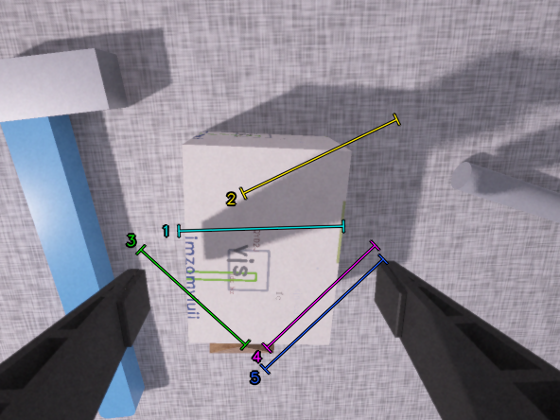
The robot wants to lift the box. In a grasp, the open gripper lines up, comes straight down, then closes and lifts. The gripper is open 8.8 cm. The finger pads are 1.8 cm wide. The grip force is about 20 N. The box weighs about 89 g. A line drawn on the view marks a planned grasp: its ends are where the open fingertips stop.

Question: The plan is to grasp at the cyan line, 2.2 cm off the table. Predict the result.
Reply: It's held firmly, and lifts cleanly.
